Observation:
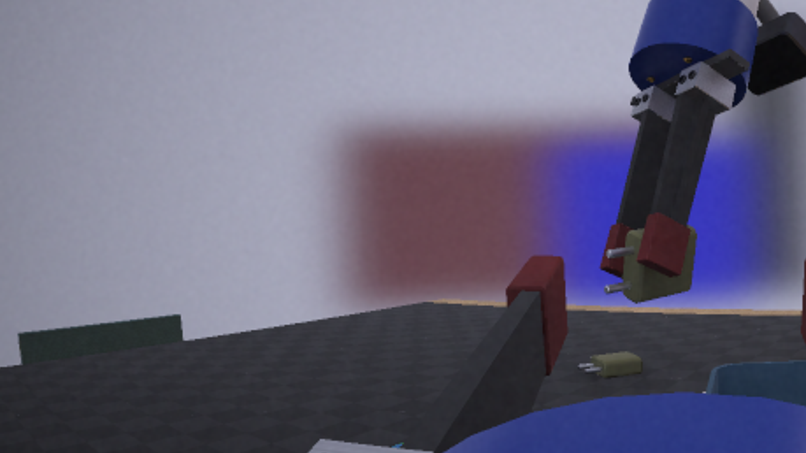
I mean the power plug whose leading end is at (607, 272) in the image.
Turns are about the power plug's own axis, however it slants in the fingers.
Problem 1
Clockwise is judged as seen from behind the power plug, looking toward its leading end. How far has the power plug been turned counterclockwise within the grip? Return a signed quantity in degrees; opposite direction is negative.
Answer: 25

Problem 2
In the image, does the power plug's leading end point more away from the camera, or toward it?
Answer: toward
